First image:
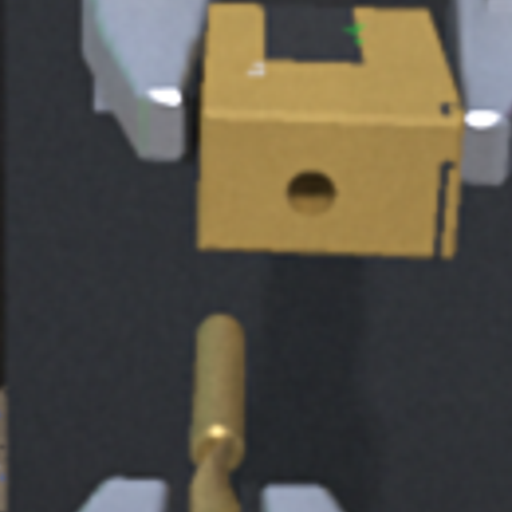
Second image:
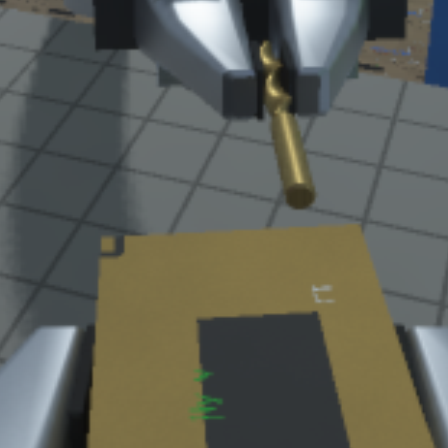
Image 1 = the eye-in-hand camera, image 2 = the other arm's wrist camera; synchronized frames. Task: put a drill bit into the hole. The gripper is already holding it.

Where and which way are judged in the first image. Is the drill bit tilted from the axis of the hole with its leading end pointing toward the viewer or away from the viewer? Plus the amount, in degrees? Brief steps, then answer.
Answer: If it were straight, the drill bit would be seen about 32° from end-on
It's seen about 29° from end-on
Its tail end leans 32 - 29 = 3° toward the viewer, so its leading end points away from the viewer
Final answer: 3° away
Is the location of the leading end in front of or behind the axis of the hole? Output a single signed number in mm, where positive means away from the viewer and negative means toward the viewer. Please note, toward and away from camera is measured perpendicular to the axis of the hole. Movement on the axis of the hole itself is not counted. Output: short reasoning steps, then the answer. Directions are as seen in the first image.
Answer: The first image: leading end at [220, 334], hole at [311, 193]
The second image: leading end at [300, 198], hole at [249, 296]
Let g be the gap along the axis, d the offset away from the first image's camera, and s the offset to the right in the first image
s ≈ -13.4 mm
In the first image it looks 17.4 mm out along the axis: 0.45 g + 0.89 d + 0.06 s = 17.4
In the second image it looks 16.2 mm out along the axis: 0.6 g - 0.78 d + 0.15 s = 16.2
Solving: g = 34.4 mm, d = 3.1 mm
Final answer: +3.1
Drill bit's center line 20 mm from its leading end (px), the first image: [218, 417]
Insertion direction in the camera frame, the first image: [0.02, -0.29, 0.96]
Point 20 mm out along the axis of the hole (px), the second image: [238, 226]
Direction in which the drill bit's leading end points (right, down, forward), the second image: [0.09, 0.36, -0.93]
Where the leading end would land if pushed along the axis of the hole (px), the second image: [330, 312]
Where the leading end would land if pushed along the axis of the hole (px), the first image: [224, 213]
